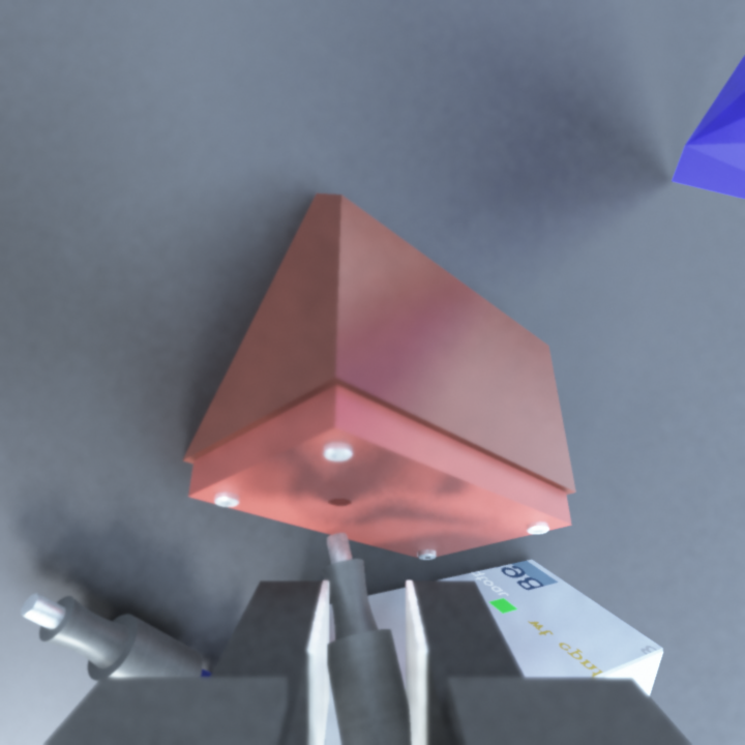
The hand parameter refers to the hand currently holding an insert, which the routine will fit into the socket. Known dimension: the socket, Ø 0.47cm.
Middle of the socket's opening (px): (339, 502)
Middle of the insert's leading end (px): (336, 536)
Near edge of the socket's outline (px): (339, 498)
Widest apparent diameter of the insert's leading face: 21 px
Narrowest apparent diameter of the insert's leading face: 6 px
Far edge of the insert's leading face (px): (336, 539)
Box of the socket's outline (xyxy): [328, 498, 351, 506]
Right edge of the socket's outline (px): (351, 502)
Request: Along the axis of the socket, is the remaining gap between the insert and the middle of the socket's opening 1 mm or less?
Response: No
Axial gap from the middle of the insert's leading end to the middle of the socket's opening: 0.65 cm
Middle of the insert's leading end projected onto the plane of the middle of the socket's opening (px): (337, 505)
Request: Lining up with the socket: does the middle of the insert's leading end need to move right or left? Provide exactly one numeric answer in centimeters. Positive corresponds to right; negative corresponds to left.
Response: 0.05
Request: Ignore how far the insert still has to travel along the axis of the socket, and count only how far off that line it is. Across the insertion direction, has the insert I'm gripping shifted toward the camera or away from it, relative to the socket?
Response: It has shifted away from the camera.
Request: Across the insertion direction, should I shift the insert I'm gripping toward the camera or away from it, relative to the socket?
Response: I should shift it toward the camera.
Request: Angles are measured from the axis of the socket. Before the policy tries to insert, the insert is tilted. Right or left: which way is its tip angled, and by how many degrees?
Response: Left, 13 degrees
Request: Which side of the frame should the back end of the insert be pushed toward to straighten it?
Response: Left
